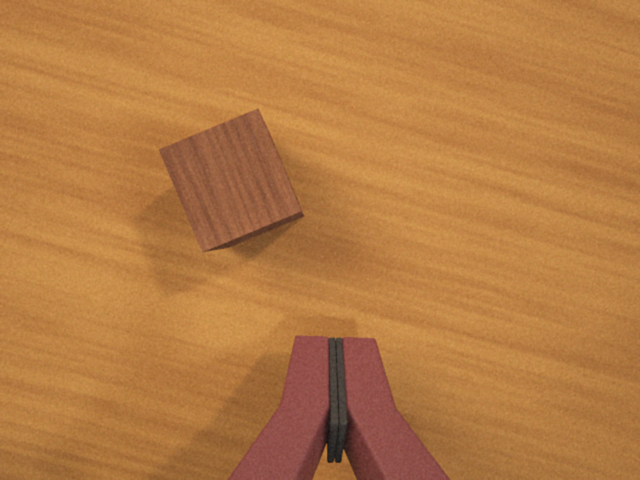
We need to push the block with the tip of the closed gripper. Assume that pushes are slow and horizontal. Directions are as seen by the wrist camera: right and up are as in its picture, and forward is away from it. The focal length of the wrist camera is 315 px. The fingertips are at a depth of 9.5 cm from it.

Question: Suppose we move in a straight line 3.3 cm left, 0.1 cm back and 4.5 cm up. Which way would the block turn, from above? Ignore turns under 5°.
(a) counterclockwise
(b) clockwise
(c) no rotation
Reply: b
